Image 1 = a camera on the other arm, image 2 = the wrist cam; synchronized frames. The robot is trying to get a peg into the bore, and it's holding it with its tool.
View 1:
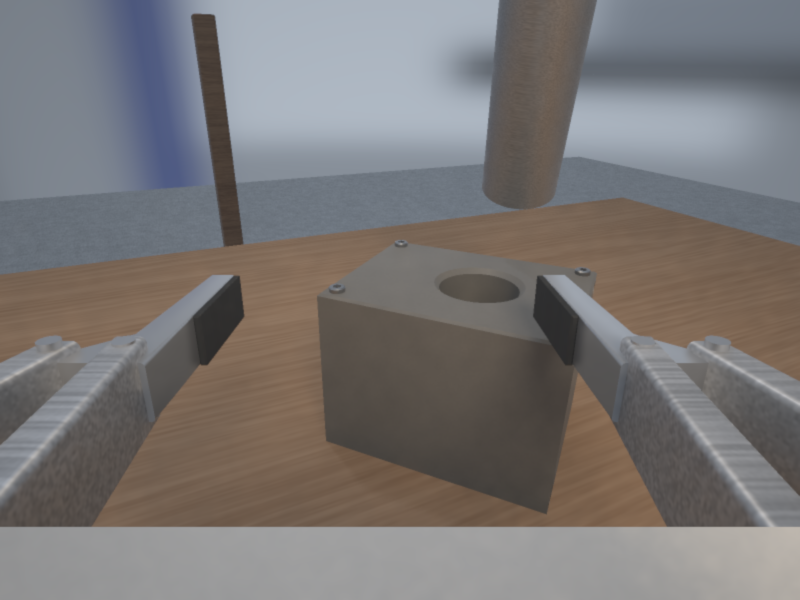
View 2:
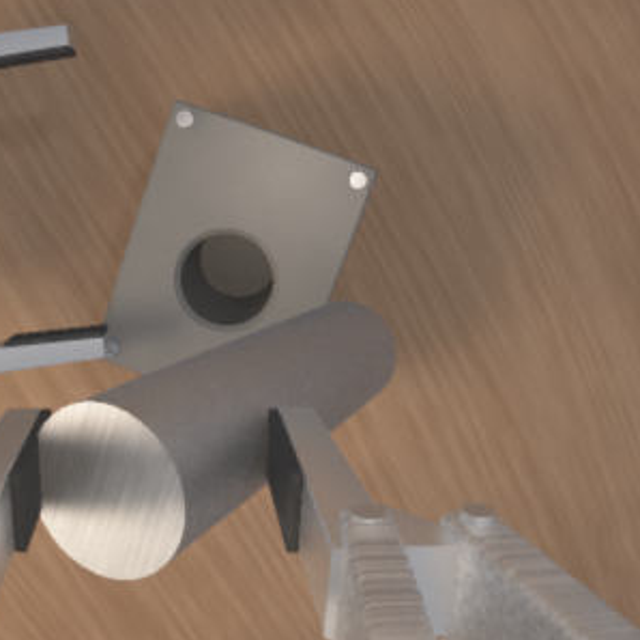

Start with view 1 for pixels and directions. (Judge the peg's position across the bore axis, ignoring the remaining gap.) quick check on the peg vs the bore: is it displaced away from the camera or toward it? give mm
away from the camera, 40.5 mm
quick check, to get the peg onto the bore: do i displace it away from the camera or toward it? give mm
toward the camera, 40.5 mm
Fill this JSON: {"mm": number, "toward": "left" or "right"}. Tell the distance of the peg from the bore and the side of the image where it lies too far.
{"mm": 11.8, "toward": "right"}
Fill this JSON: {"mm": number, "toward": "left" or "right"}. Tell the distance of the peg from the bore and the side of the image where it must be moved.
{"mm": 11.8, "toward": "left"}
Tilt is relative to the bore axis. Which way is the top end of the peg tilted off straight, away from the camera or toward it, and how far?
Toward the camera, 22 degrees
